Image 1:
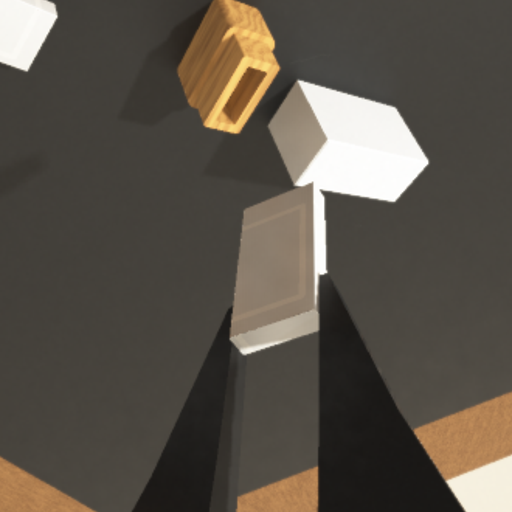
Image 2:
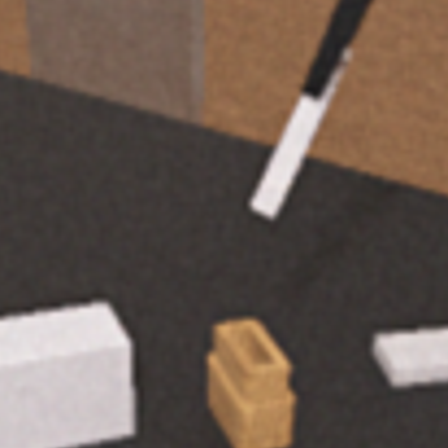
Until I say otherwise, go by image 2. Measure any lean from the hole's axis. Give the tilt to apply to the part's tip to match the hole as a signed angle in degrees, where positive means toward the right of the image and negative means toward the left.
+22°
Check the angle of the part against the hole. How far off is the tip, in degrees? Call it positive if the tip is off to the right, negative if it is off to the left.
-22°
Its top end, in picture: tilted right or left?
right
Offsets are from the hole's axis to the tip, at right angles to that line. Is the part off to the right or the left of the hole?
It's off to the right.
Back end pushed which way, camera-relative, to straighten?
Toward the camera.
